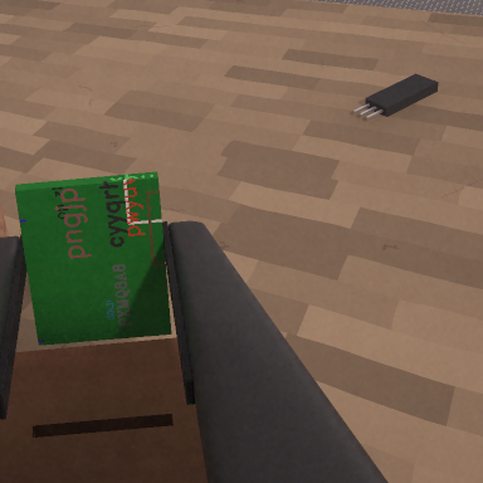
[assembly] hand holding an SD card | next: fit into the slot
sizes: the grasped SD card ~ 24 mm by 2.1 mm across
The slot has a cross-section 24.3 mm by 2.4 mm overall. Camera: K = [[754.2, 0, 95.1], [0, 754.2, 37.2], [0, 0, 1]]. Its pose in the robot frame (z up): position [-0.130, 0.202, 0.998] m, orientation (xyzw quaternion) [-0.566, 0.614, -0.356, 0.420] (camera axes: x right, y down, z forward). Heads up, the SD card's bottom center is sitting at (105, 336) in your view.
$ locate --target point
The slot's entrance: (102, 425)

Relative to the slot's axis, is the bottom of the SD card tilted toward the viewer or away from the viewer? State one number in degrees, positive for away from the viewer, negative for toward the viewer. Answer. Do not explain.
-5
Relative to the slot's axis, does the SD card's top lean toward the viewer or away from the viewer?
away
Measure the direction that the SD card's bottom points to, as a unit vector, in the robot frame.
[-0.08, 0.01, -1.00]
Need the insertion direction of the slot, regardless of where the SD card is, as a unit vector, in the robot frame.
[0.00, 0.00, -1.00]
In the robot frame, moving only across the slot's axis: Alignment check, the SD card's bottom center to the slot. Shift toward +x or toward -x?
-x
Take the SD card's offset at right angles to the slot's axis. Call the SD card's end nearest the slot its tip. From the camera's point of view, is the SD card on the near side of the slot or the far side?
The far side.
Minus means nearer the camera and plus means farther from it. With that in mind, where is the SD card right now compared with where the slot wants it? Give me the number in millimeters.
+10.8 mm
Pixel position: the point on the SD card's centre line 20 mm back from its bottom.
(93, 241)
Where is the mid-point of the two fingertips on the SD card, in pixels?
(94, 237)
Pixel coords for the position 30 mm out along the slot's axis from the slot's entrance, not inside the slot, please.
(81, 289)
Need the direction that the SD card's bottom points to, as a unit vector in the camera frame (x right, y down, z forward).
[0.10, 0.94, 0.32]
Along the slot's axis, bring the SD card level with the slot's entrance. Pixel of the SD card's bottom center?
(110, 373)
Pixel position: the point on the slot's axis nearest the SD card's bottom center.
(96, 387)
